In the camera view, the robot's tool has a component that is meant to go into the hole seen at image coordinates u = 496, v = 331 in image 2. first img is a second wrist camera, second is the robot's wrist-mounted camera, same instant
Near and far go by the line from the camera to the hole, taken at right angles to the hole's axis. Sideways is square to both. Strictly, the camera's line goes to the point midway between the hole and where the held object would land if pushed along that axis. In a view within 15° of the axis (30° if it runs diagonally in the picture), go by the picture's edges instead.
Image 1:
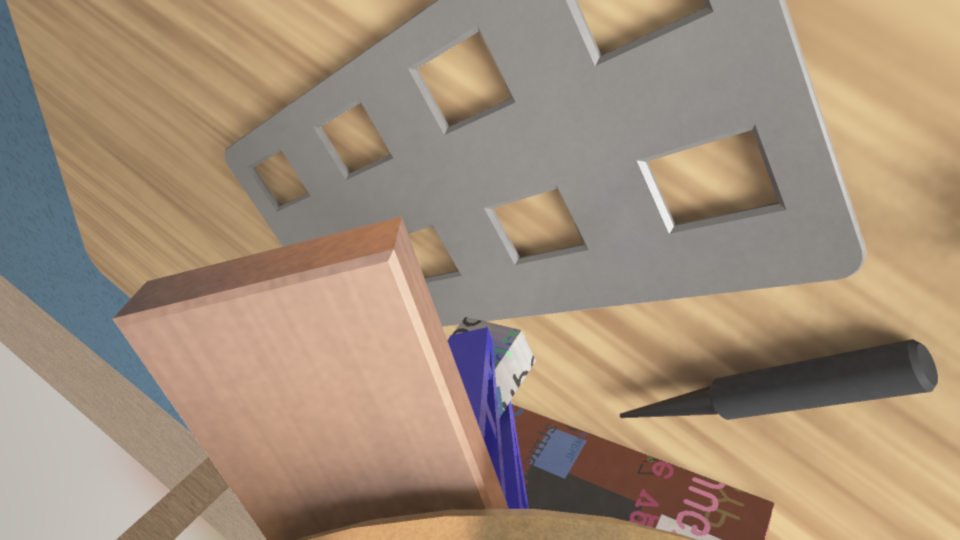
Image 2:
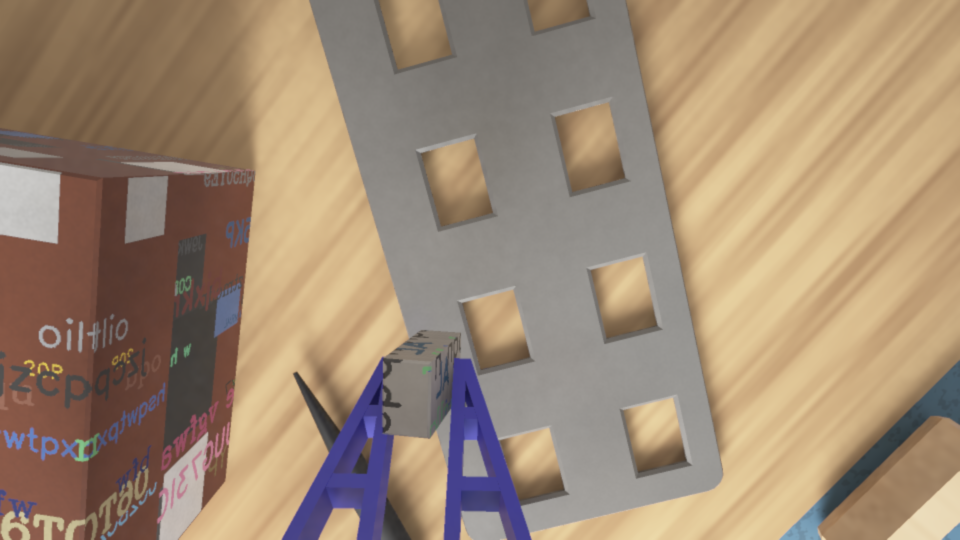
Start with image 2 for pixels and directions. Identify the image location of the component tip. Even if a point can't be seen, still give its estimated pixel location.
(440, 362)
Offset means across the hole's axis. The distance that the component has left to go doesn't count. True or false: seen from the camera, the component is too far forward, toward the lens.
False
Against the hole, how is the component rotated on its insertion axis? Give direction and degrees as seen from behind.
Clockwise 16°
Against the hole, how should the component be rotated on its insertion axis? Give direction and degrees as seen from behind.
Anticlockwise 16°
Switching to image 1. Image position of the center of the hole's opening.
(534, 228)
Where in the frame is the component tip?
(501, 337)
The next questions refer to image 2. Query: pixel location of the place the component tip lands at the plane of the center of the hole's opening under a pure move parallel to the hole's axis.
(446, 334)
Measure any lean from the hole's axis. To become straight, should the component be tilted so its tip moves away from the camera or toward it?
It should be tilted so its tip moves toward the camera.
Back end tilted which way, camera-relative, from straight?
Toward the camera.
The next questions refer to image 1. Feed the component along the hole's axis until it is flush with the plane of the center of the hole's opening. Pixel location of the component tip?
(550, 277)
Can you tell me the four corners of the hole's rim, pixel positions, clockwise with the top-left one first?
(488, 210), (554, 190), (582, 246), (516, 260)
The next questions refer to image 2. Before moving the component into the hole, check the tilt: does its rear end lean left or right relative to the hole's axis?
Left
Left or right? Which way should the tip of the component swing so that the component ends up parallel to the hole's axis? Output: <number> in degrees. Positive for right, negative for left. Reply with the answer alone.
-11
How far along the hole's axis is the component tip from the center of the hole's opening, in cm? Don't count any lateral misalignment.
2.4 cm
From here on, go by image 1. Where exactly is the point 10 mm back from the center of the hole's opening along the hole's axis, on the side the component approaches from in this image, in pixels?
(513, 250)
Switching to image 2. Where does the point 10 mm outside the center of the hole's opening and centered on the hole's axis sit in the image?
(497, 342)
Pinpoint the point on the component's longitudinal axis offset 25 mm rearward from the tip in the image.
(409, 395)
